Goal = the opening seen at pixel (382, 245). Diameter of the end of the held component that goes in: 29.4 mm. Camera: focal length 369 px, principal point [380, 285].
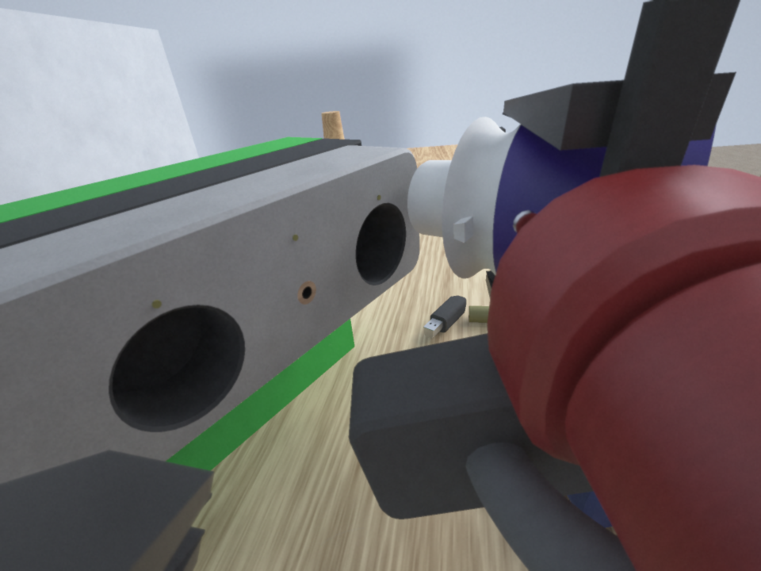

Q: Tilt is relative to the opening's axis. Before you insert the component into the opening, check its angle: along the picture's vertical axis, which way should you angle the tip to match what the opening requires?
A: Up

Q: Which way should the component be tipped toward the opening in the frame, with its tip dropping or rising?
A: rising

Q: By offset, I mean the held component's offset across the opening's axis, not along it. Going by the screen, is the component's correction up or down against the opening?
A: The correction is down on the screen.

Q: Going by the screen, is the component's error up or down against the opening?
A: The error is up on the screen.

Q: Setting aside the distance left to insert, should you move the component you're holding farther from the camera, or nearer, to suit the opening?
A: Nearer

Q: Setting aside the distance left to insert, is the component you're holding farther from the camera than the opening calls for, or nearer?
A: Farther

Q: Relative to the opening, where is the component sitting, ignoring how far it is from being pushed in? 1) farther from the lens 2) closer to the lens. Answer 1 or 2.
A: 1
